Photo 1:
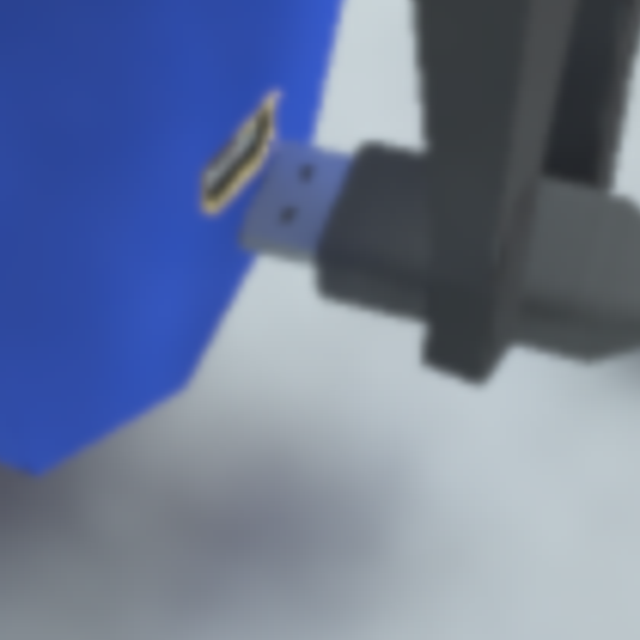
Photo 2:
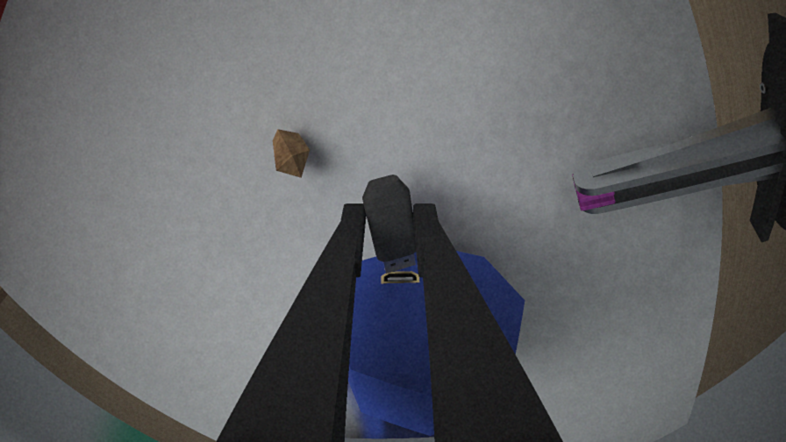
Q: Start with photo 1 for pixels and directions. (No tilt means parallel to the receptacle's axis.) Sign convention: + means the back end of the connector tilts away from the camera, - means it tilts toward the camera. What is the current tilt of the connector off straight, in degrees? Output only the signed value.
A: +6
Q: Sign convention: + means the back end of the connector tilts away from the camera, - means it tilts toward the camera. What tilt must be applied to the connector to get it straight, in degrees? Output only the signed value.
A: -6
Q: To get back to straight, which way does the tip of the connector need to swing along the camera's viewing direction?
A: Away from the camera
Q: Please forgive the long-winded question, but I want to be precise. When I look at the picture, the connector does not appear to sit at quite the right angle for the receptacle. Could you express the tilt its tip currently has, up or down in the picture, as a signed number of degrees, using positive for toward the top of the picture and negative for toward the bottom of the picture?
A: -5°
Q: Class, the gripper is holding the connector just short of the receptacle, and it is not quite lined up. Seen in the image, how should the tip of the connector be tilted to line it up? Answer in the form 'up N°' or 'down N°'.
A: up 5°
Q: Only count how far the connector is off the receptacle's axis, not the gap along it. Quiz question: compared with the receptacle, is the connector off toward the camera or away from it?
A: Away from it
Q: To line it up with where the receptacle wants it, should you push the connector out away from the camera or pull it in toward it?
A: Pull in
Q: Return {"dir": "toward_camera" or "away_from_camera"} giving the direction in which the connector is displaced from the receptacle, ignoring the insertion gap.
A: {"dir": "away_from_camera"}
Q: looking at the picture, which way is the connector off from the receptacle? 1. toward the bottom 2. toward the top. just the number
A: 1
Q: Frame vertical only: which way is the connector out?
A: Toward the bottom
